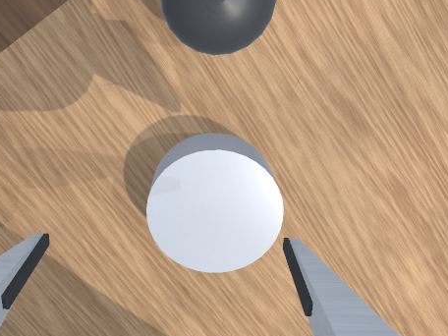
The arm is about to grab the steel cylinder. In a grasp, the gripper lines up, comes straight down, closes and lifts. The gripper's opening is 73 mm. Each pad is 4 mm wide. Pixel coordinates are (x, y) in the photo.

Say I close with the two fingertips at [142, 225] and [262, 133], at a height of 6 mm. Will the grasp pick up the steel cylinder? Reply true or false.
true
